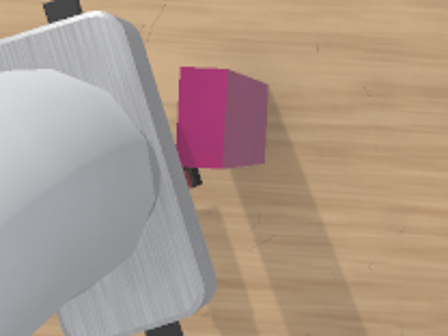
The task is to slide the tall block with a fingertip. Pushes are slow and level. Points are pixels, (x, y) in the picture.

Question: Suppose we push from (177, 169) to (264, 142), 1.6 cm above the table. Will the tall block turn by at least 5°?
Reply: Yes.
